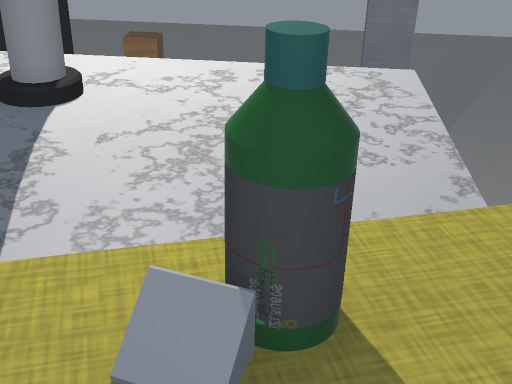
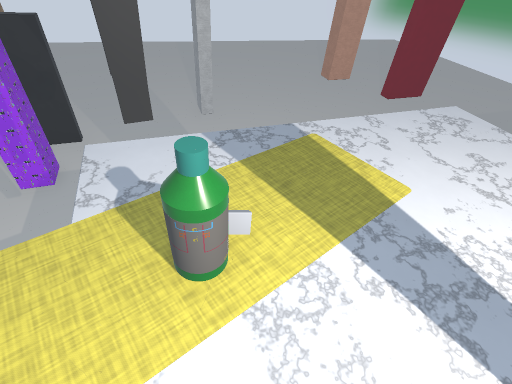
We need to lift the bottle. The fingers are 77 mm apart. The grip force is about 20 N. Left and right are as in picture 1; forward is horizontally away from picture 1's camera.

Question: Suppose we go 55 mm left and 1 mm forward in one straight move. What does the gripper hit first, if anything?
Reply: Nothing
